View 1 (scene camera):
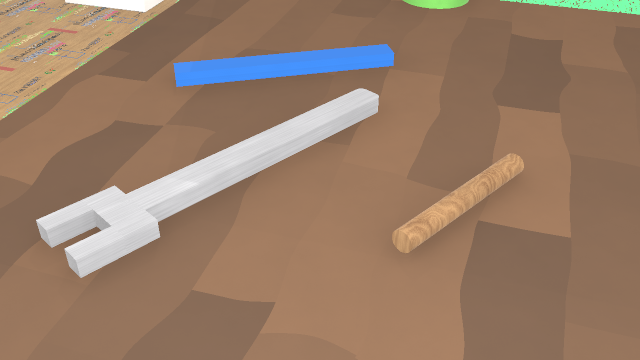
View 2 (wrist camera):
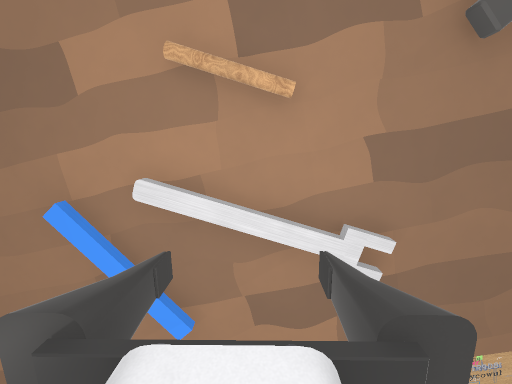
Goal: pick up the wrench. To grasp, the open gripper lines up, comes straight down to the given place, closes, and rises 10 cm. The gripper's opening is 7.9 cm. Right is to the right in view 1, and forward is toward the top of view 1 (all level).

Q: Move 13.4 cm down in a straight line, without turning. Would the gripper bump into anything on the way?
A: No
